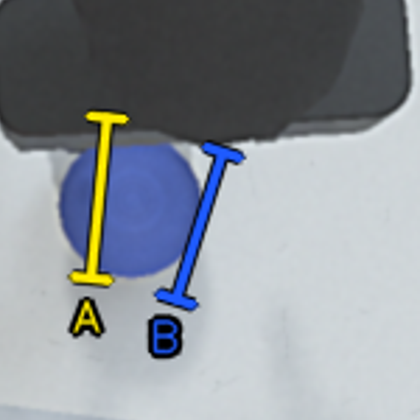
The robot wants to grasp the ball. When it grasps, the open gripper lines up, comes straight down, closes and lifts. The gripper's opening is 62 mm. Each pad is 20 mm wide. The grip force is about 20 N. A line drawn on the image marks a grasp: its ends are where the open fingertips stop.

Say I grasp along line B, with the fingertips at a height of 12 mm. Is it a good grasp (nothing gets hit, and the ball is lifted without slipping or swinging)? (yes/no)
no
